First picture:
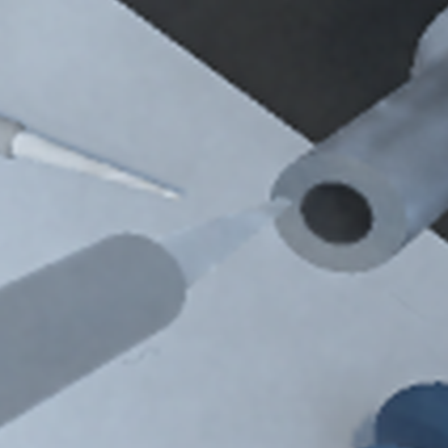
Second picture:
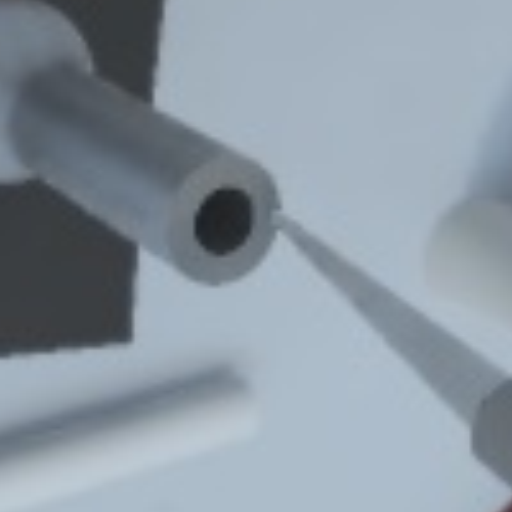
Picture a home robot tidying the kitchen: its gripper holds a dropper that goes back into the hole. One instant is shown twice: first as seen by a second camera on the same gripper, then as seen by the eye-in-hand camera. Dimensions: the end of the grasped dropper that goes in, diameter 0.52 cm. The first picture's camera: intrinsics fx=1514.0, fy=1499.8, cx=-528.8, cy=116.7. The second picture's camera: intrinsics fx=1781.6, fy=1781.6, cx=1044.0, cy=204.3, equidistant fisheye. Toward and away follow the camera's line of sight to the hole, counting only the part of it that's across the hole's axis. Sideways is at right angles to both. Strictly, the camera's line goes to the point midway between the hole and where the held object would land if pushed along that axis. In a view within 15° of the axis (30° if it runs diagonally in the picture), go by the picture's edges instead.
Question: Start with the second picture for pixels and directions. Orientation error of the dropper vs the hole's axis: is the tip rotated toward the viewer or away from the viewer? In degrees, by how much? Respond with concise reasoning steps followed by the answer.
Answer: Tip at (272, 211)
30 mm back along its center line: (482, 395)
If it were straight, that would be at (489, 329)
The difference has a component of 28.5 px away from the viewer
At about 9.81 px/mm, that's 28.5 / 9.81 = 2.9 mm
Its back end leans asin(2.9 / 30) = 6° that way, so its tip points toward the viewer
Final answer: toward, 6 degrees
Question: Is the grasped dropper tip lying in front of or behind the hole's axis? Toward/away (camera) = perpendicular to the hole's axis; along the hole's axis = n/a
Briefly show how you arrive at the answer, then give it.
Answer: The second picture: tip at (272, 211), hole at (224, 221)
The first picture: tip at (285, 202), hole at (336, 213)
Let g be the gap along the axis, d the offset away from the second picture's camera, and s the offset downward in the second picture
s ≈ -2.6 mm
In the second picture it looks 3.1 mm out along the axis: 0.58 g + 0.82 d + 0.01 s = 3.1
In the first picture it looks 2.3 mm out along the axis: 0.49 g - 0.29 d - 0.82 s = 2.3
Solving: g = 1.8 mm, d = 2.5 mm
Final answer: behind
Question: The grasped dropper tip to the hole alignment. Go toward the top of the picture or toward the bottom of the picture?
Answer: down
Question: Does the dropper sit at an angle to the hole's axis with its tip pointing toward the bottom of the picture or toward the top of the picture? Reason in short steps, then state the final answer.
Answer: Tip at (272, 211)
30 mm back along its center line: (482, 395)
If it were straight, that would be at (489, 329)
The difference has a component of 61.0 px toward the bottom of the picture
At about 13.78 px/mm, that's 61.0 / 13.78 = 4.4 mm
Its back end leans asin(4.4 / 30) = 8° that way, so its tip points toward the top of the picture
Final answer: up
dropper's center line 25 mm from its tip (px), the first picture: (177, 260)
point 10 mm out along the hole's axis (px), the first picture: (287, 251)
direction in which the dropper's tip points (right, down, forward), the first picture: [0.71, -0.14, 0.69]
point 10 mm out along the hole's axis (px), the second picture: (286, 257)
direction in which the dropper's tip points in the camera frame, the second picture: [-0.77, -0.44, 0.46]
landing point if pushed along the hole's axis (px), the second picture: (261, 205)
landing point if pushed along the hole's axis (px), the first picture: (293, 196)
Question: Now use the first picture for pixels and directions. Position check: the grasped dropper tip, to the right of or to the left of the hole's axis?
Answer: left
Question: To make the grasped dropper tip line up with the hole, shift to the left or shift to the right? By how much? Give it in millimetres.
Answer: right, 3.7 mm
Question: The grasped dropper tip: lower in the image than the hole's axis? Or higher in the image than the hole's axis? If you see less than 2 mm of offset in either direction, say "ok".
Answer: ok
